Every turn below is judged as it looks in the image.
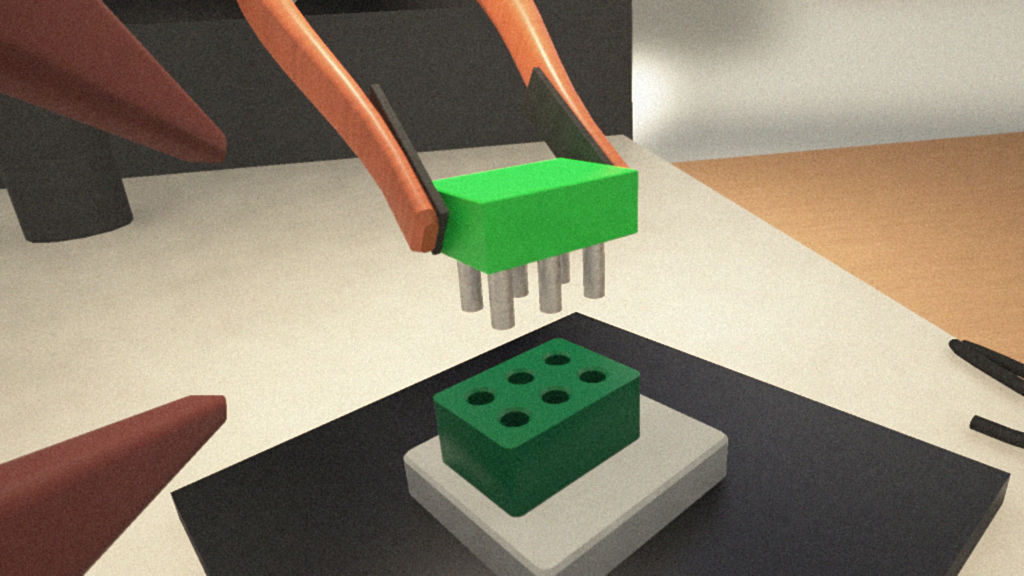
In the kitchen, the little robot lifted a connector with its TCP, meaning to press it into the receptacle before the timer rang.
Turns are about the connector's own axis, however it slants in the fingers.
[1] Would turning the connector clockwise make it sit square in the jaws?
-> yes
